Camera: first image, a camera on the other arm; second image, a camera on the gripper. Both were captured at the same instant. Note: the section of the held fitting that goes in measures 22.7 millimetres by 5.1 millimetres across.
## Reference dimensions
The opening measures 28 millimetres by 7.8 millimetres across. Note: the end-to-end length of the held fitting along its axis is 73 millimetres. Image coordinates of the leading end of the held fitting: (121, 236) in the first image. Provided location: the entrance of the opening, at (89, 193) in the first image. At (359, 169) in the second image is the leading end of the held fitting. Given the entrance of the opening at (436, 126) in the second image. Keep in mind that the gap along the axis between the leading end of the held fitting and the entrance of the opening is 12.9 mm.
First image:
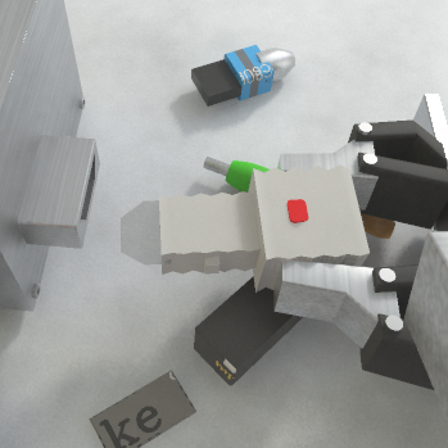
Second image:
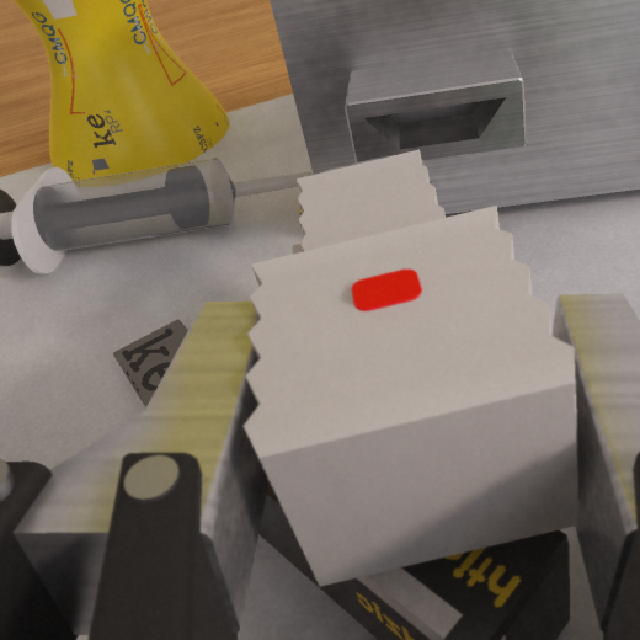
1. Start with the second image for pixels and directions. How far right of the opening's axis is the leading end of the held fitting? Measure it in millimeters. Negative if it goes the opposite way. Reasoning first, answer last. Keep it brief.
Tip at (359, 169), opening at (436, 126)
Gap along the axis ≈ 12.9 mm
Pushed straight in, it lands at (362, 139)
Its miss has a component of 74.2 px left
Scale that way ≈ 5.0 px/mm
Offset = 74.2 / 5.0 = 14.8 mm
Answer: -14.8
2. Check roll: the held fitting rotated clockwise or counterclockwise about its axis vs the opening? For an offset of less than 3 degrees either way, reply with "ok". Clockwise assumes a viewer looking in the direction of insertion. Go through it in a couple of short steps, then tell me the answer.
Across its tip, its midline runs from (329, 176) to (389, 161)
Matched to the opening, that would run from (329, 175) to (389, 162)
So it's rolled about 2° counterclockwise
Answer: ok
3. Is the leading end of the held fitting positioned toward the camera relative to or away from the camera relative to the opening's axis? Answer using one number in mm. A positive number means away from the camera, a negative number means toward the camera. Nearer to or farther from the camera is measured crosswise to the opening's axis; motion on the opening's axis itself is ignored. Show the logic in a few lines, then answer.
The second image: tip at (359, 169), opening at (436, 126)
The first image: tip at (121, 236), opening at (89, 193)
Let g be the gap along the axis, d the offset away from the second image's camera, and s the offset to the right in the second image
s ≈ -14.9 mm
In the second image it looks 6.0 mm out along the axis: 0.41 g + 0.91 d + 0.12 s = 6.0
In the first image it looks 11.0 mm out along the axis: 0.98 g + 0.15 d + 0.14 s = 11.0
Solving: g = 12.9 mm, d = 2.7 mm
Answer: 2.7
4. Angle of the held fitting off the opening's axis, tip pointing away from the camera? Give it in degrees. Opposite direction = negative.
1
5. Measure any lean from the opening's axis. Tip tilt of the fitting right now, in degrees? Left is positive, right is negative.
+9°
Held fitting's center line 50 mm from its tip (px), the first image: (278, 230)
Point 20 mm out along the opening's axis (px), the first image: (149, 197)
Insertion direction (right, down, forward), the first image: [-0.99, -0.08, 0.06]
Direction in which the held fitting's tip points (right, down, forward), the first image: [-1.00, 0.04, -0.03]
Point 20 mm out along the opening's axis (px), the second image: (441, 173)
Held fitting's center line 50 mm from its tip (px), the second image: (399, 344)
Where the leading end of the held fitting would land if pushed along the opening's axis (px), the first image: (80, 233)
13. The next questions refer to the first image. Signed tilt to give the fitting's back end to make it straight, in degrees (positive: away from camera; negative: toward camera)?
-5°
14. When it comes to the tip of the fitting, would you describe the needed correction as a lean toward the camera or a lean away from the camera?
Away
